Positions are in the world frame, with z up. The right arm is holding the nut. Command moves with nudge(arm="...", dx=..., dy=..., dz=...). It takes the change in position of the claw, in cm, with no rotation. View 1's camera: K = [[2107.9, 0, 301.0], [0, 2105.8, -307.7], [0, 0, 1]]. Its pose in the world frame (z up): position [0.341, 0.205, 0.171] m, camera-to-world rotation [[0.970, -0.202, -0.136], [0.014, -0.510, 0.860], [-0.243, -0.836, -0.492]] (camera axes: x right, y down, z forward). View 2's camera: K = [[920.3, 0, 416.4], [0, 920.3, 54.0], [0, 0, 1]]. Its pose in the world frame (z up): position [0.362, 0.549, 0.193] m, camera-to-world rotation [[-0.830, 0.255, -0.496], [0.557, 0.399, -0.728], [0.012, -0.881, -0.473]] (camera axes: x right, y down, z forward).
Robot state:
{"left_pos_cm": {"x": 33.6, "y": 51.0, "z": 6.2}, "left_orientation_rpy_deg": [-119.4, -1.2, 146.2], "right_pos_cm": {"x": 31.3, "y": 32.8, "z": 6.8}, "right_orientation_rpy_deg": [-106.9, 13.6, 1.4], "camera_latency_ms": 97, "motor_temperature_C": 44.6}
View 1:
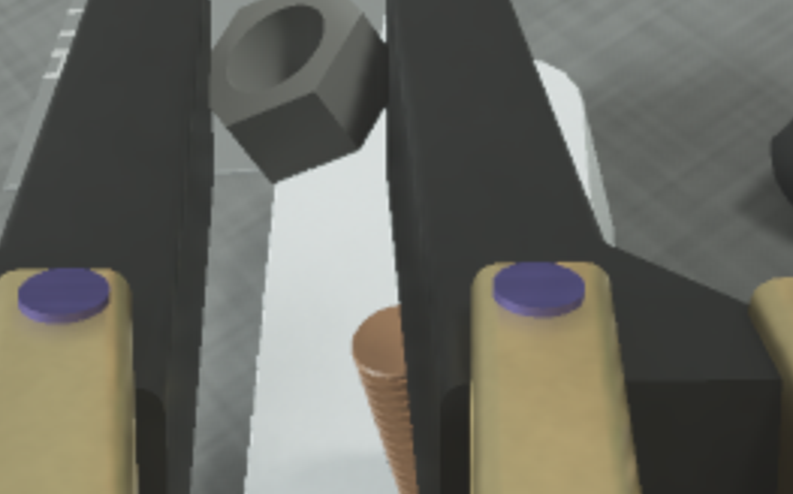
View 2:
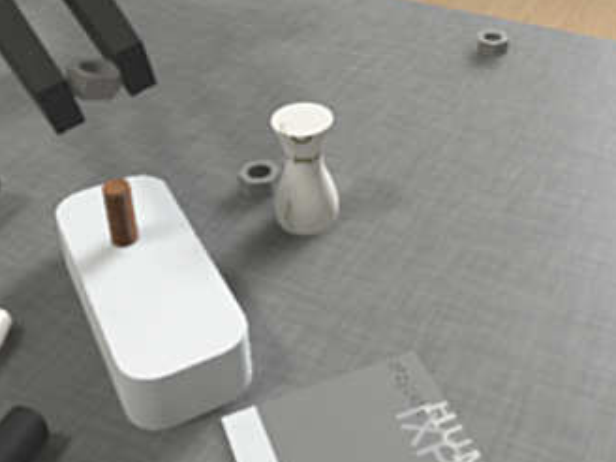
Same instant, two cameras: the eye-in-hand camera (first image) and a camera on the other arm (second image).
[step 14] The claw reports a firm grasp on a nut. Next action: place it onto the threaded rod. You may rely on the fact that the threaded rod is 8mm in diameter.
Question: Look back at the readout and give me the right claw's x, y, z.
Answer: {"x": 31.3, "y": 32.8, "z": 6.8}

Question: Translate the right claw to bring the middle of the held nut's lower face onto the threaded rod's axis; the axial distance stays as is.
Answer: nudge(arm="right", dx=-0.1, dy=0.4, dz=0.0)

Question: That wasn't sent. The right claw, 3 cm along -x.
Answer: nudge(arm="right", dx=-3.0, dy=0.0, dz=0.0)
